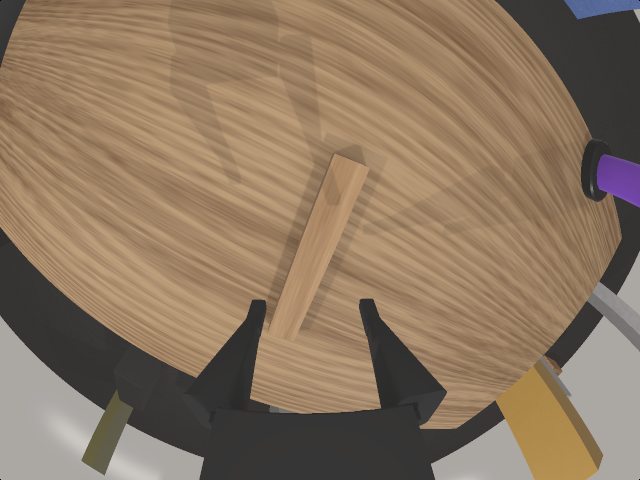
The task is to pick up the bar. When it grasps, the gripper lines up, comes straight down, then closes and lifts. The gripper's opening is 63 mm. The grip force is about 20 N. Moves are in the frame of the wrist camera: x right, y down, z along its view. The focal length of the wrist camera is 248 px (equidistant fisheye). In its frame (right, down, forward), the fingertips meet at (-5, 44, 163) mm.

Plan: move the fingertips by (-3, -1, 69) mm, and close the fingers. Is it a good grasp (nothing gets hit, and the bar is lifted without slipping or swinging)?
Yes.

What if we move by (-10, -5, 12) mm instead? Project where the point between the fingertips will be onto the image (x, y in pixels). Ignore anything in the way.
(299, 293)
